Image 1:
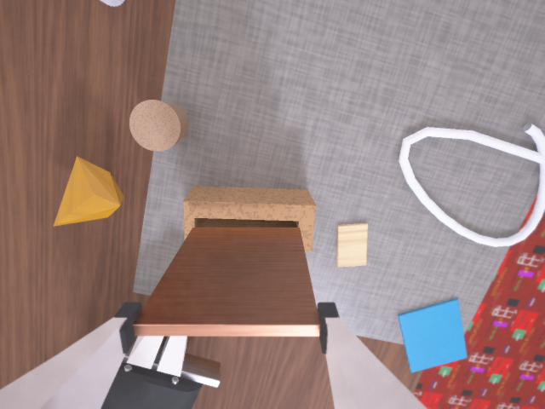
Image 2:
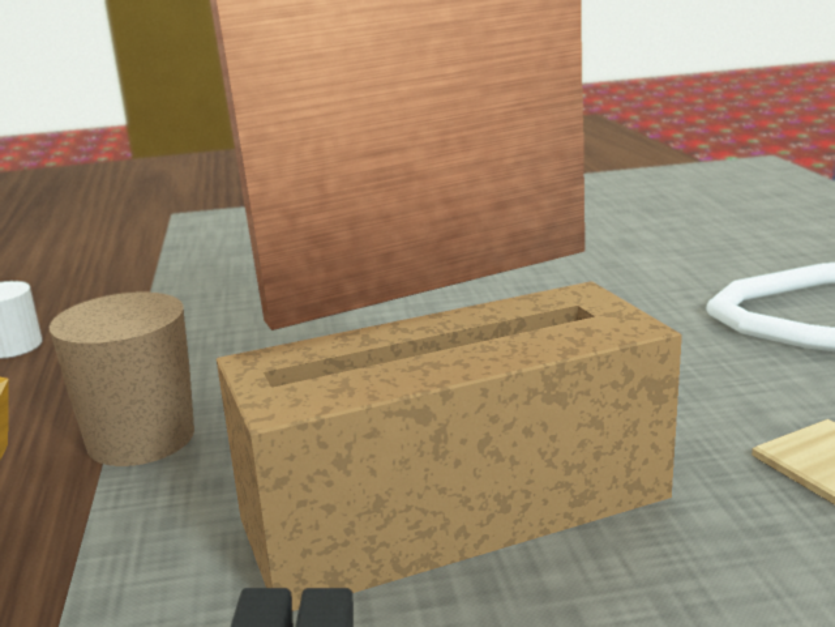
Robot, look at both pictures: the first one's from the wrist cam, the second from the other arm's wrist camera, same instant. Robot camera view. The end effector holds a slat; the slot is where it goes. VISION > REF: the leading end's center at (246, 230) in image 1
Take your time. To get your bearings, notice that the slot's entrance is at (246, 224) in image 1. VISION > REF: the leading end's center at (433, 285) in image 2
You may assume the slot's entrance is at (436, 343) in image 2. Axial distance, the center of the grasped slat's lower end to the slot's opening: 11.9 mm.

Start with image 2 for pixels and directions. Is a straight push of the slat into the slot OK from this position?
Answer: Not yet. Roll the slat 2.6° clockwise, as seen from its back end. Then push it straight in.
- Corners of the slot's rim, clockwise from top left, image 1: (194, 217), (298, 221), (298, 230), (194, 227)
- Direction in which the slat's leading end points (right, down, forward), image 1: [0.00, -0.31, 0.95]
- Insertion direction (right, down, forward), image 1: [-0.04, -0.31, 0.95]
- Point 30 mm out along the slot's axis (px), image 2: (428, 192)
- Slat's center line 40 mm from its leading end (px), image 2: (414, 69)
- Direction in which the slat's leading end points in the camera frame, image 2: [0.09, 0.91, 0.40]
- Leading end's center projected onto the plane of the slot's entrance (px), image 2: (435, 342)
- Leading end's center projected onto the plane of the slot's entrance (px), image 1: (247, 223)
